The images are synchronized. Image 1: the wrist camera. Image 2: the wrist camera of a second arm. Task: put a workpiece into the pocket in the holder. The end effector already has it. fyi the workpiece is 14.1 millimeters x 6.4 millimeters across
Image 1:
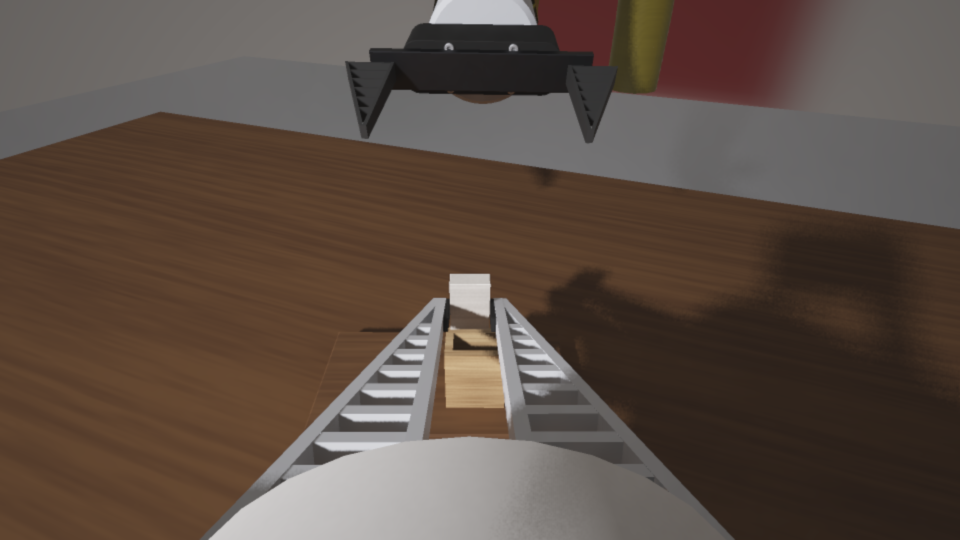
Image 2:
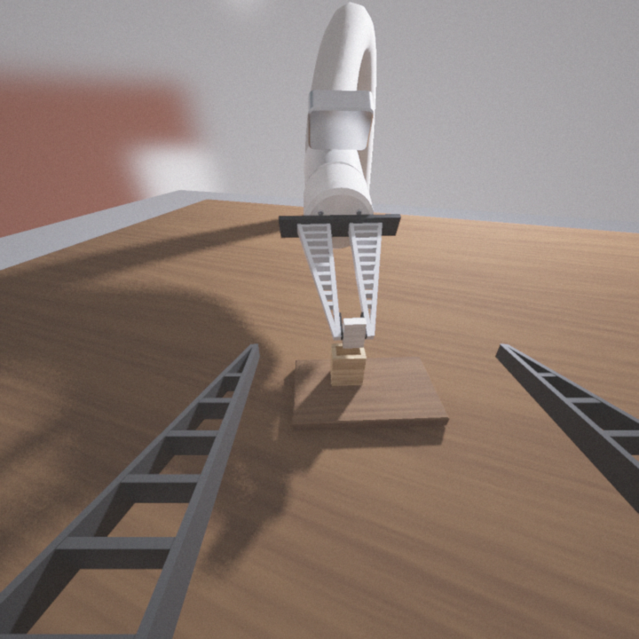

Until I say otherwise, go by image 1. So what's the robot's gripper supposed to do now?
Shift the workpiece 2 mm right and 2 mm closer to the camera. Then guide it straight in.
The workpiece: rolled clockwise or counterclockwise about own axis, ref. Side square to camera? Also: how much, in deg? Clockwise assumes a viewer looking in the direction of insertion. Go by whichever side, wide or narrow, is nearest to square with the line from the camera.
0.0°
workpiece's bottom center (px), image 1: (469, 324)
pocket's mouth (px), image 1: (475, 341)
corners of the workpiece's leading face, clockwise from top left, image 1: (451, 318), (488, 318), (488, 329), (450, 329)
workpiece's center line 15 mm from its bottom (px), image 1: (469, 292)
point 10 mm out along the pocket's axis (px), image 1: (476, 321)
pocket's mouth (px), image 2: (348, 350)
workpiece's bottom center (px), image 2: (352, 345)
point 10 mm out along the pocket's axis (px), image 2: (349, 340)
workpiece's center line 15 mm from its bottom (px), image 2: (354, 328)
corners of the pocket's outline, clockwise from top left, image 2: (335, 346), (359, 345), (361, 355), (336, 355)
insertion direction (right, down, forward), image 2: [0.01, 0.80, 0.60]
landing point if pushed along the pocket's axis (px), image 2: (351, 352)
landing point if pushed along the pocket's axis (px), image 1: (469, 338)
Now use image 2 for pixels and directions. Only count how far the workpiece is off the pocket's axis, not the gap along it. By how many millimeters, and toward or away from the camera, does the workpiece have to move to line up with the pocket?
1 mm away from the camera.
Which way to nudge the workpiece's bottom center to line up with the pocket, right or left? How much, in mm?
3 mm left
